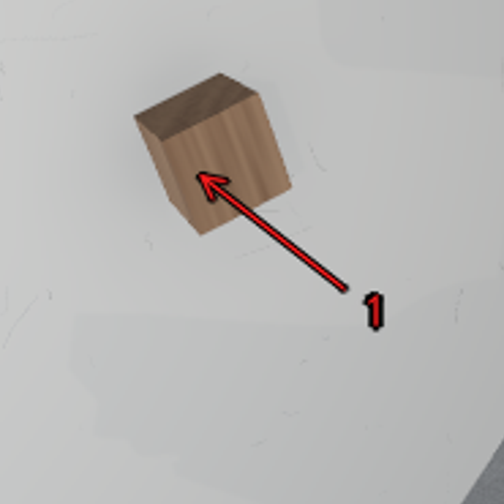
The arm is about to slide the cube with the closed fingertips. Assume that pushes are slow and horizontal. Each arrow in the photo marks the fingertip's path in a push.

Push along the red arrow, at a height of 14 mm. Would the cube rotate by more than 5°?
Yes.
